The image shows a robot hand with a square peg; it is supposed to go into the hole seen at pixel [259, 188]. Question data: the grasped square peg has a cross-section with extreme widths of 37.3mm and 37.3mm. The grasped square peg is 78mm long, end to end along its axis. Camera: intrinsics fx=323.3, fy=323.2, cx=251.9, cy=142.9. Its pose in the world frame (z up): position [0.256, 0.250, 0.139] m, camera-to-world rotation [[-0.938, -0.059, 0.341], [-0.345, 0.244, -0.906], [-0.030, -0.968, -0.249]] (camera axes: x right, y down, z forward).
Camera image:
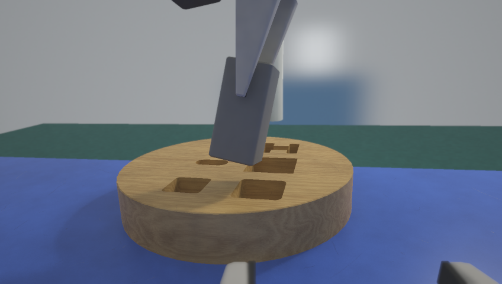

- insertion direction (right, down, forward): [0.03, 0.97, 0.25]
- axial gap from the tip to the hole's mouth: 20.8 mm

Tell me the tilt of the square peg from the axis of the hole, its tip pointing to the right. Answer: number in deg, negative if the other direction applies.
-13

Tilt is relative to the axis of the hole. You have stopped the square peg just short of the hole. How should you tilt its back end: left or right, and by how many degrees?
Left, 13°
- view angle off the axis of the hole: 68°

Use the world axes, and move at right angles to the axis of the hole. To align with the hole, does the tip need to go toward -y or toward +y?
+y

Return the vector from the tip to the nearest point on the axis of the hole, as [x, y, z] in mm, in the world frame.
[-22.6, 7.6, 0.0]

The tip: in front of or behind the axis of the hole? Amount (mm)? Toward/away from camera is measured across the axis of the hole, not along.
15.4 mm behind

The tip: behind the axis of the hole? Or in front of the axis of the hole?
behind
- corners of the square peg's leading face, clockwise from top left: (208, 156), (223, 152), (260, 161), (251, 166)

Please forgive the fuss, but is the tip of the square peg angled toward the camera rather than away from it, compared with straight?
Yes

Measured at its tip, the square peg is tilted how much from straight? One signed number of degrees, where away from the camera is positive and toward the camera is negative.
-8°

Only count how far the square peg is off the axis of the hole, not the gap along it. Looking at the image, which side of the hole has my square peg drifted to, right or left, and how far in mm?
Left, 18.2 mm

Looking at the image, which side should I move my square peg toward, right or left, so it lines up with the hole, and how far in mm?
Right, 18.2 mm
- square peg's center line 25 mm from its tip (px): (241, 129)
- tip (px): (236, 158)
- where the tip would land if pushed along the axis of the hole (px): (237, 182)

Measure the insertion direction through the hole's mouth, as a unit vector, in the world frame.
[0.00, 0.00, -1.00]

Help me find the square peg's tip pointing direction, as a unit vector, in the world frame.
[0.16, 0.21, -0.96]
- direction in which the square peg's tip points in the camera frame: [-0.19, 0.98, 0.10]

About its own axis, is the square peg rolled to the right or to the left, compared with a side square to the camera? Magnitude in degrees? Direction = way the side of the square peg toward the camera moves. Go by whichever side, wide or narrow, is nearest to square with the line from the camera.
15° left
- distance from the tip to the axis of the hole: 23.8 mm
